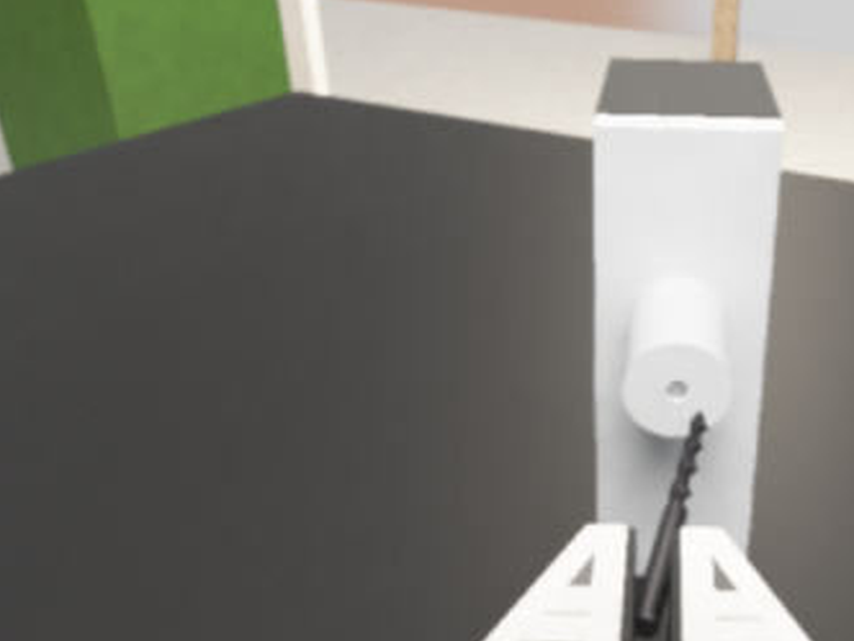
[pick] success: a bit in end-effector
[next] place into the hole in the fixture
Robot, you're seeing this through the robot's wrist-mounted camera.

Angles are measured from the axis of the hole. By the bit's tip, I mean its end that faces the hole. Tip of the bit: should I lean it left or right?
Left.
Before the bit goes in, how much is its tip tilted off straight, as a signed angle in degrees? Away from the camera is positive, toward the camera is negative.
+12°
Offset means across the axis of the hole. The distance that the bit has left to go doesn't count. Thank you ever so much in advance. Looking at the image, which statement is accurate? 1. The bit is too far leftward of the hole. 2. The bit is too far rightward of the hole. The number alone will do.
2
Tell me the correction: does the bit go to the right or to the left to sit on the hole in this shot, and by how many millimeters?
To the left, 4 millimeters
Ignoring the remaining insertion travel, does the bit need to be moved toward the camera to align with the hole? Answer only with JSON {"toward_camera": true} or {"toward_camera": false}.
{"toward_camera": true}
